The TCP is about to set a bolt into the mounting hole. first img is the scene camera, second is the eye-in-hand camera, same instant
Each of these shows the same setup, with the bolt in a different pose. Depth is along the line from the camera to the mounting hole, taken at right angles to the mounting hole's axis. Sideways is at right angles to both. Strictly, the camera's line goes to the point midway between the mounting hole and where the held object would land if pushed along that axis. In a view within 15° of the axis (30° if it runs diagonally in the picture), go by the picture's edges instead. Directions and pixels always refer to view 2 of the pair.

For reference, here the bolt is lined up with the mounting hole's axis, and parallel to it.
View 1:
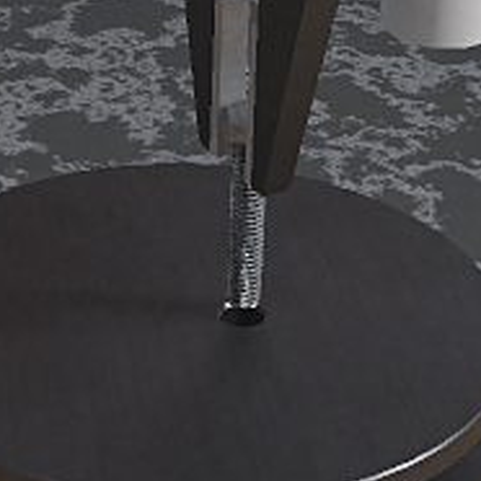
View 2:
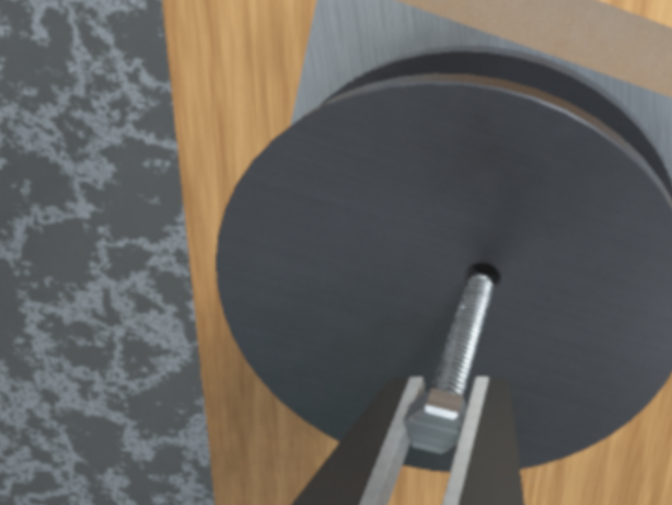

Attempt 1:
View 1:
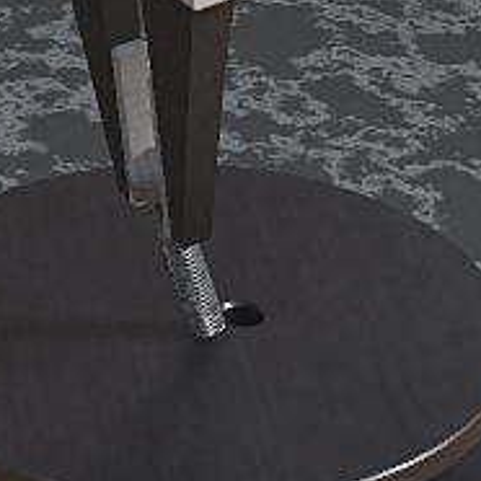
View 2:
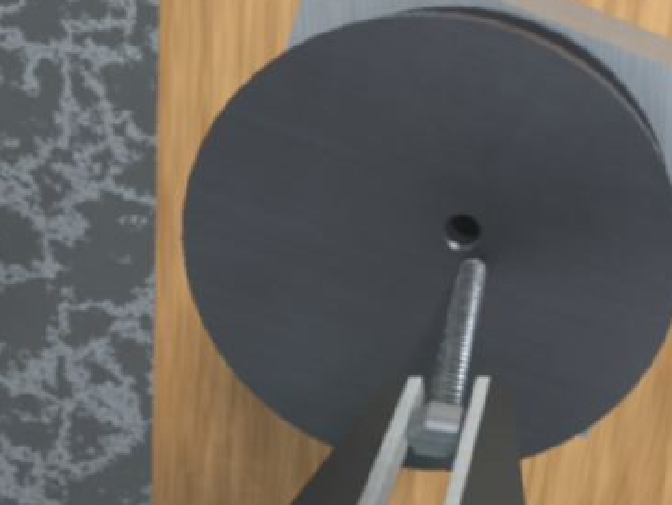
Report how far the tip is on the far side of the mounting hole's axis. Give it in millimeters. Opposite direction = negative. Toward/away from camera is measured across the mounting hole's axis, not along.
6.3
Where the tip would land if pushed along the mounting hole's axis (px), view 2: (474, 265)

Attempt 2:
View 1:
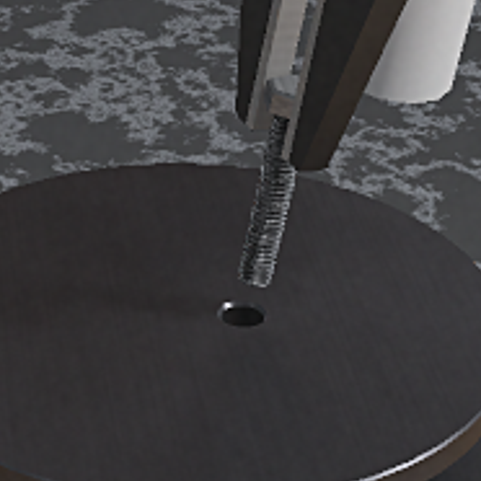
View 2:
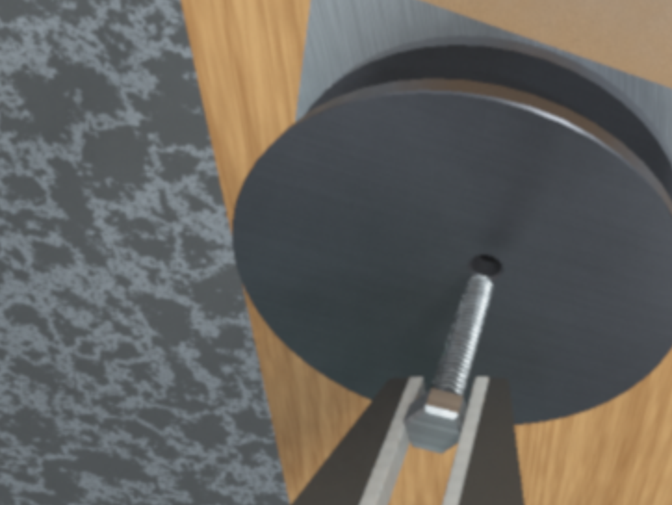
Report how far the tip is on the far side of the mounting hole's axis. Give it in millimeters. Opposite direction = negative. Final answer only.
-1.7
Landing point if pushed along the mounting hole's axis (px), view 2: (487, 262)
